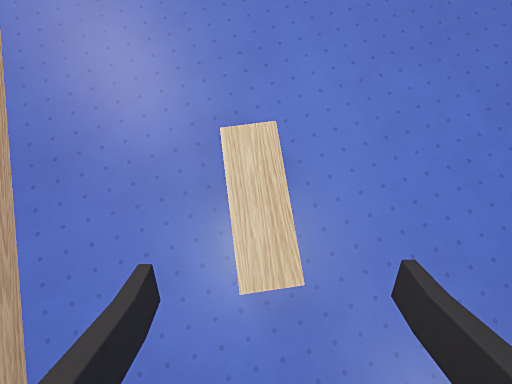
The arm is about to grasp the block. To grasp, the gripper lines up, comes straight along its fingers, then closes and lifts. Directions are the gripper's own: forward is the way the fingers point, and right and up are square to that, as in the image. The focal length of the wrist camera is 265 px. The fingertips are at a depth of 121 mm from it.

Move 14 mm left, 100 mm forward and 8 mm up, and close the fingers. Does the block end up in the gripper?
No

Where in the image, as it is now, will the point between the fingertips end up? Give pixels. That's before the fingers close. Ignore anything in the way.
(248, 178)

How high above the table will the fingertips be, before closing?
48 mm

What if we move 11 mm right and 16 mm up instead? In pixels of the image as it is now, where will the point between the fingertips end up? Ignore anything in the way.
(303, 253)

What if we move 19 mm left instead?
(234, 281)
